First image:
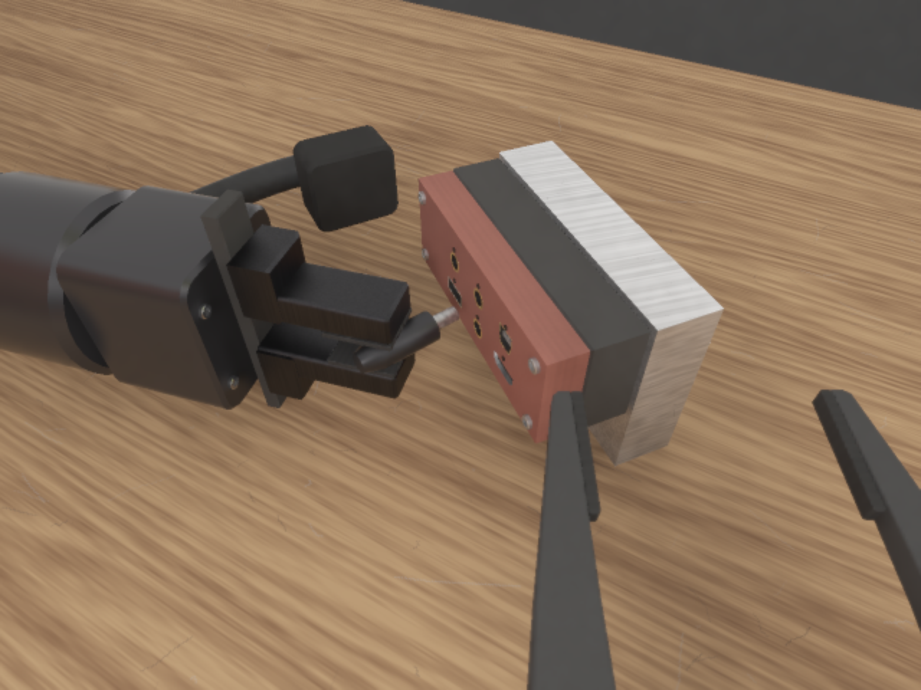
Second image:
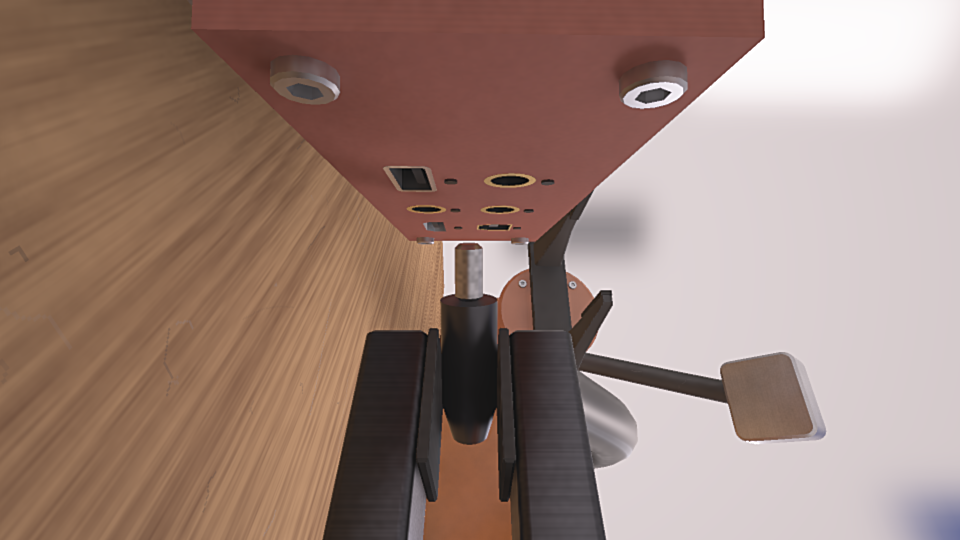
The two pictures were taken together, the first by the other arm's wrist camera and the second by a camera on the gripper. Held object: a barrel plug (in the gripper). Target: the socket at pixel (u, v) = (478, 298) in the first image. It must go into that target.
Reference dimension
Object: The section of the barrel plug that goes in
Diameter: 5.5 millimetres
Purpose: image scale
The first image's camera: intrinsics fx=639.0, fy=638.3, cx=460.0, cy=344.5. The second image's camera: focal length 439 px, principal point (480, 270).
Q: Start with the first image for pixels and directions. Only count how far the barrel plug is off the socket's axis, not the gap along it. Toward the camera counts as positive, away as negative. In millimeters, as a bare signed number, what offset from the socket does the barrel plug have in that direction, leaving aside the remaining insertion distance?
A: -6.3

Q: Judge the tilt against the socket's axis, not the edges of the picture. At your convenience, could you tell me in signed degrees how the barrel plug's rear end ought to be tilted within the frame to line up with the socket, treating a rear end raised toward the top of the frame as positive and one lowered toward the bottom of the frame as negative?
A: +10°

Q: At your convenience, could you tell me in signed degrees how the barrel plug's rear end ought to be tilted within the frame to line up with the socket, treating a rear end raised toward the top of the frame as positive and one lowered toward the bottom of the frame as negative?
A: +10°

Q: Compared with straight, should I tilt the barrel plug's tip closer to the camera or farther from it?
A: Closer to the camera.

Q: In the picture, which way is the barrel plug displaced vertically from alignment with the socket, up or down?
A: Down

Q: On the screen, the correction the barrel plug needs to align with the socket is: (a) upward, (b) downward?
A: (a) upward
